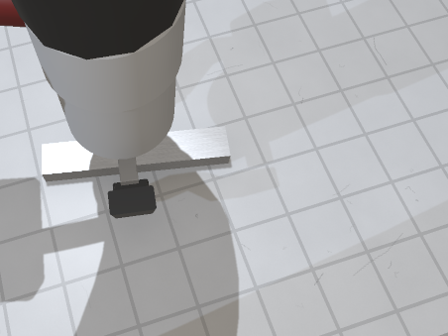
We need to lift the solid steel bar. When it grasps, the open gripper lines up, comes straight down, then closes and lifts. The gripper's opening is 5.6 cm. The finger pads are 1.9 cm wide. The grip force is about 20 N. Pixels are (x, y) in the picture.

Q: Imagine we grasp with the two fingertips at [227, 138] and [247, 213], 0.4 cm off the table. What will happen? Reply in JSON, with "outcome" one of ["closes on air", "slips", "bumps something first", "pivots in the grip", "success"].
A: {"outcome": "bumps something first"}
